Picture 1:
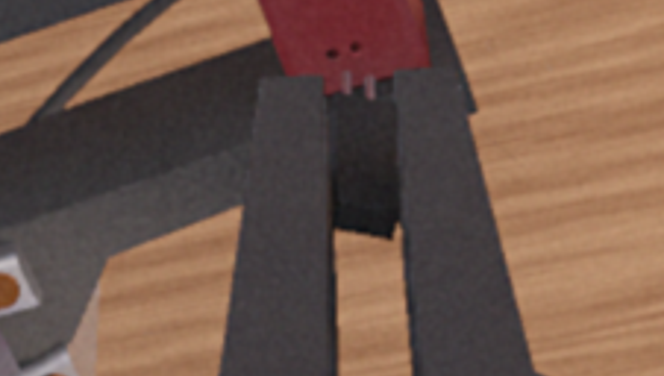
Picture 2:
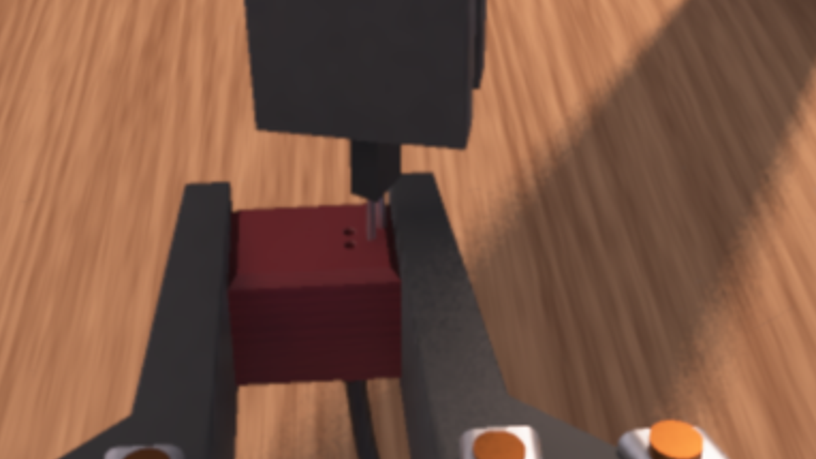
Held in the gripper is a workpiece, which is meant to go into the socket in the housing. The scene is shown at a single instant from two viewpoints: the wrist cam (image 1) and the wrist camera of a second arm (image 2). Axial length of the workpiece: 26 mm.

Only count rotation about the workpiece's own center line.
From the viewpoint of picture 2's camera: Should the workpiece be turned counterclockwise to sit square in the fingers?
yes
